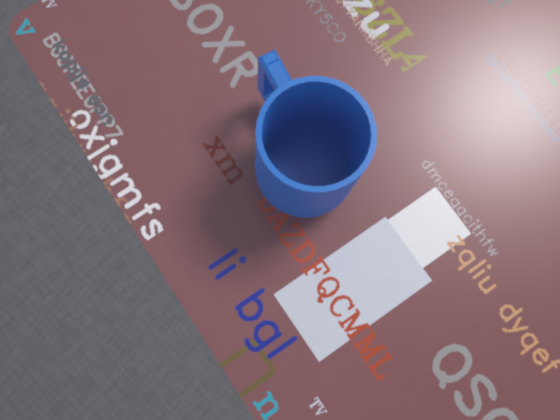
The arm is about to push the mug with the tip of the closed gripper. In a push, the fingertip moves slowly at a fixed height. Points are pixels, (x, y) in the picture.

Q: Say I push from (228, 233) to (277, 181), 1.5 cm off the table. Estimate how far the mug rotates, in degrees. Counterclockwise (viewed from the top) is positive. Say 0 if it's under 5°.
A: 0
